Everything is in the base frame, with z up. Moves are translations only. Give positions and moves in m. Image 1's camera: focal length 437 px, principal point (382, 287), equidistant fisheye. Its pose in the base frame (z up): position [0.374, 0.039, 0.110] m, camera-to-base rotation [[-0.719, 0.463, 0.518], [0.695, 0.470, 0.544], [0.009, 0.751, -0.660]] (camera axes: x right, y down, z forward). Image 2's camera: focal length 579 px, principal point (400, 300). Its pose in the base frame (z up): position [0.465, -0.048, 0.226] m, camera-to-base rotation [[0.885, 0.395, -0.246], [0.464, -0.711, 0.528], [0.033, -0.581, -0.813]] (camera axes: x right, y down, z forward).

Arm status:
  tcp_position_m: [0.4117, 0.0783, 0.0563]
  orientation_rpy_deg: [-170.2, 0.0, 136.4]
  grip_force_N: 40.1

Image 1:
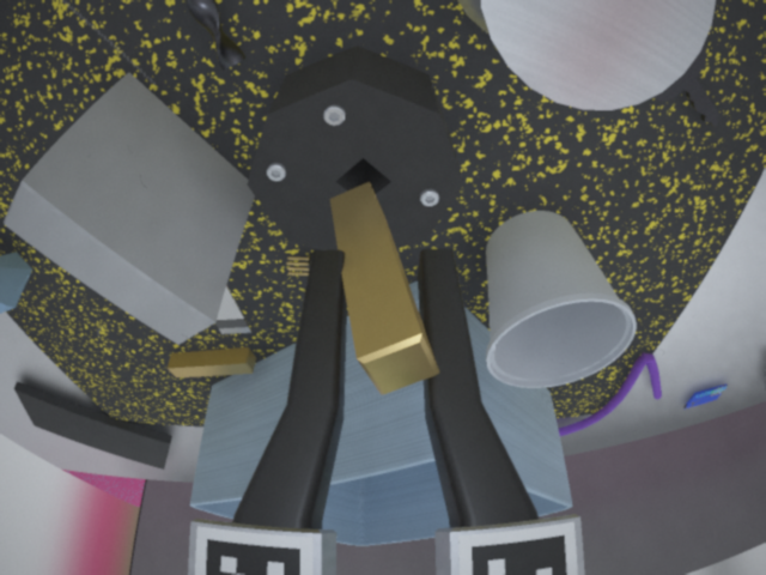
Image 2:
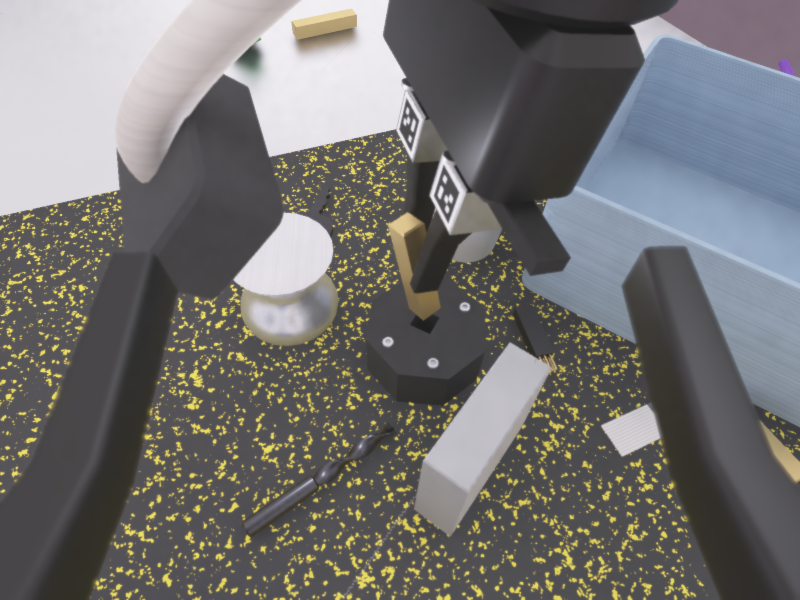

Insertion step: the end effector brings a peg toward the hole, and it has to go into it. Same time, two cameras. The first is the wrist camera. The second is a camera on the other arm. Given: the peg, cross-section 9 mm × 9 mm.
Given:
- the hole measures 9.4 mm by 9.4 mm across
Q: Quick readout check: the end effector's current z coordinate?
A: 0.0563 m
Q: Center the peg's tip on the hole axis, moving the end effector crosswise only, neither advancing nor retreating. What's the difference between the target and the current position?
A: [0.0000, 0.0014, 0.0000]
